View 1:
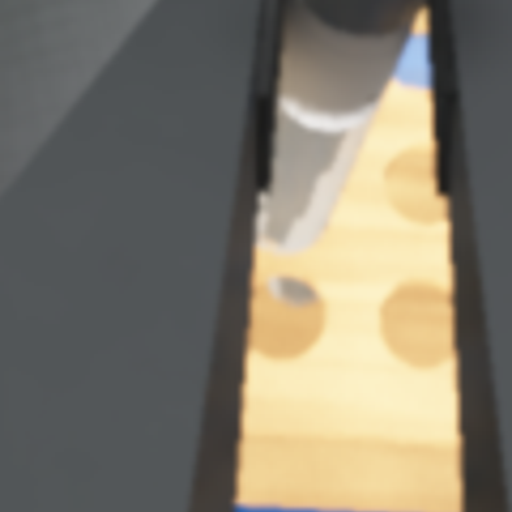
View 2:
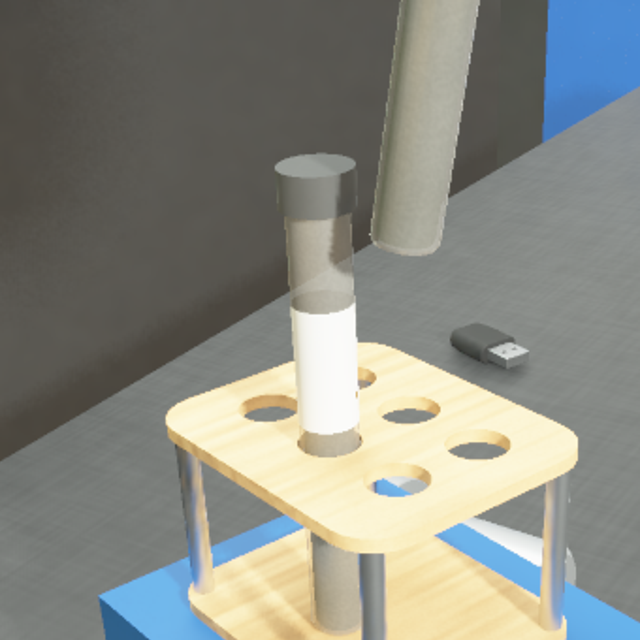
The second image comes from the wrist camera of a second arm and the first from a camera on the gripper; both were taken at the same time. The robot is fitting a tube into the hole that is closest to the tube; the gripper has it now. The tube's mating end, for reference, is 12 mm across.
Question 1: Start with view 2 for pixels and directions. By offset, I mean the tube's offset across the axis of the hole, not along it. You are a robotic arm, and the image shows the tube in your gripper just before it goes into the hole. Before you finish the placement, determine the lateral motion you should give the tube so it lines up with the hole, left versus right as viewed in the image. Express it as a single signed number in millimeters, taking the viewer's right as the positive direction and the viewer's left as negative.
-2 mm
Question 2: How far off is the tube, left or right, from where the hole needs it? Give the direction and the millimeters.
2 mm right
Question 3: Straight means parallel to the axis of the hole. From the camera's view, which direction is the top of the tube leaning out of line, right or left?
Right
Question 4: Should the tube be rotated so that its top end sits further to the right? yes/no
no
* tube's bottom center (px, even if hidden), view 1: [284, 206]
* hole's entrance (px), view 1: [282, 313]
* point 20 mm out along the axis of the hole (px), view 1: [278, 266]
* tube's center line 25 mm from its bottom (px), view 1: [304, 144]
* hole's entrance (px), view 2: [397, 479]
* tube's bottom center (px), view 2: [404, 244]
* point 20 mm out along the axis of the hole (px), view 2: [395, 383]
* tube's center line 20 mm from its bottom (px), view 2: [421, 124]
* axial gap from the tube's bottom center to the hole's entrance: 46 mm
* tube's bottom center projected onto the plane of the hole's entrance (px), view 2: [408, 479]
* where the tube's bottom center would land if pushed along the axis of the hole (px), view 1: [292, 323]
